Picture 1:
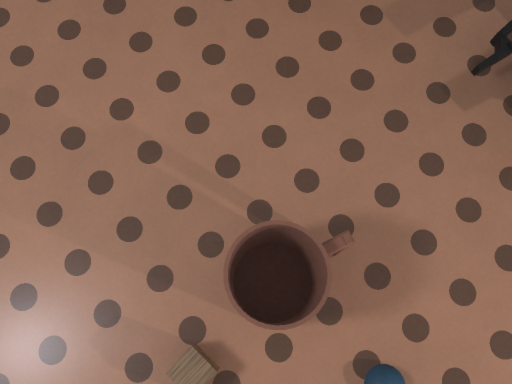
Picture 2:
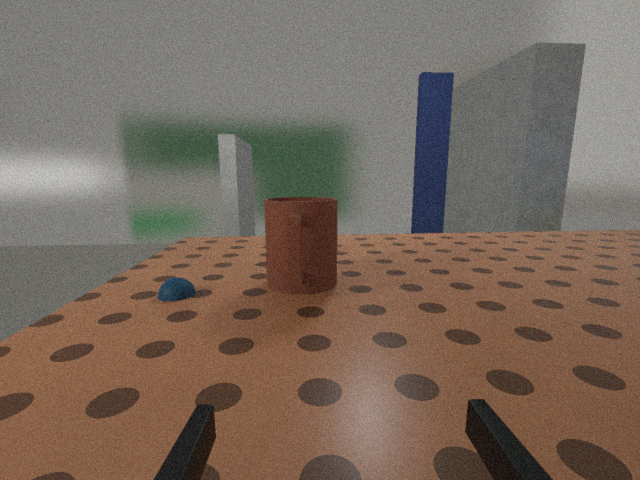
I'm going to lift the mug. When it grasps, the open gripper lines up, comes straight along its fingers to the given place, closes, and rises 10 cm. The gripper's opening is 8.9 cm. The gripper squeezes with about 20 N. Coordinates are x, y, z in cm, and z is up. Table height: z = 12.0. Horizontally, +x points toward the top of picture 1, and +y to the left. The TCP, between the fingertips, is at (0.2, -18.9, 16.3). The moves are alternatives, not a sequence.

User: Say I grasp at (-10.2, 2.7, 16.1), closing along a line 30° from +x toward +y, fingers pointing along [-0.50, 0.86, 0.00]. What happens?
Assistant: A finger hits the mug on the way in.

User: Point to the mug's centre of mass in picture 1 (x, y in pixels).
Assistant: (280, 275)

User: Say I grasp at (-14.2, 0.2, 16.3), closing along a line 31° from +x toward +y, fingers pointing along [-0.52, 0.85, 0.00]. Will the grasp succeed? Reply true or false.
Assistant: true

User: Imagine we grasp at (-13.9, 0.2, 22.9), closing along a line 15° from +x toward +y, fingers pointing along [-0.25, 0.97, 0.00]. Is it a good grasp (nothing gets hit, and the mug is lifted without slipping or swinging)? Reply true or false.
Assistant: false

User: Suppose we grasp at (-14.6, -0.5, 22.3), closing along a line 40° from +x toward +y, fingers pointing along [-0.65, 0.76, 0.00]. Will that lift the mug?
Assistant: No.
